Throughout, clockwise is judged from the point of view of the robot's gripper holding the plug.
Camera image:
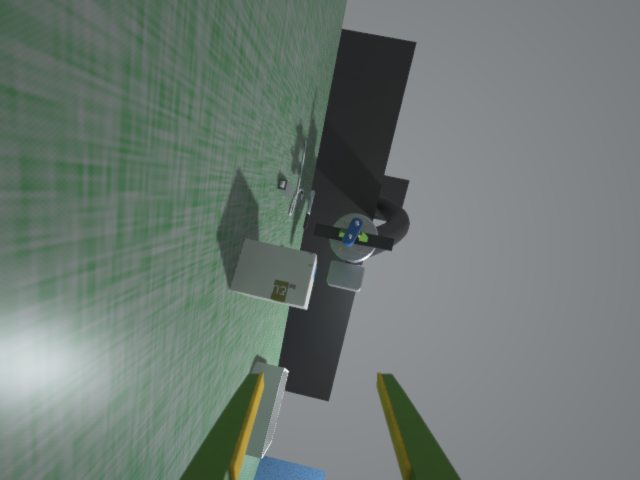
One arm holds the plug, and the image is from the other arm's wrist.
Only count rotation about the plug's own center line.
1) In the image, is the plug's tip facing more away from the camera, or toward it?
Toward

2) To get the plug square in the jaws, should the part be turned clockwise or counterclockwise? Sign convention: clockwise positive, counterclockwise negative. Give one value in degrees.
15.2
